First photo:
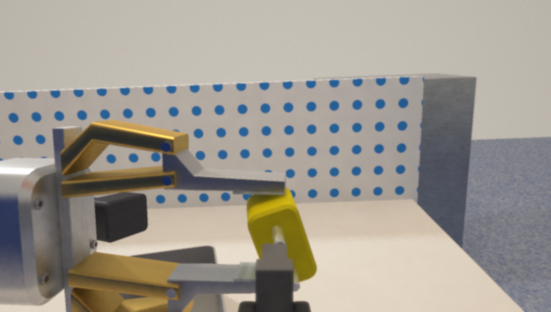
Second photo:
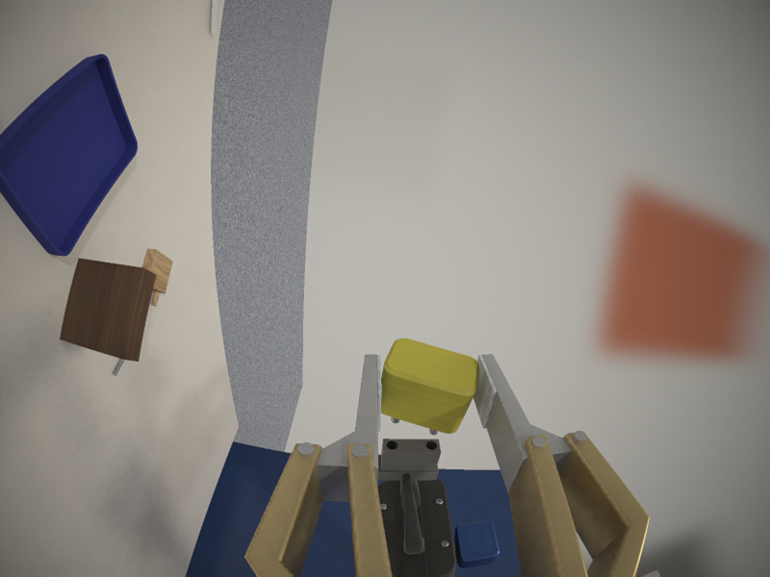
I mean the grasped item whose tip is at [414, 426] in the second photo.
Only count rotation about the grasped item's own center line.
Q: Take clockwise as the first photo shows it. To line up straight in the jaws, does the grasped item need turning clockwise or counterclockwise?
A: clockwise
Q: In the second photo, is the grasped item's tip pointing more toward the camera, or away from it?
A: away
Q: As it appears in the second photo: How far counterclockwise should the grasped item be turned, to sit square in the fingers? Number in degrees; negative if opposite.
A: 19
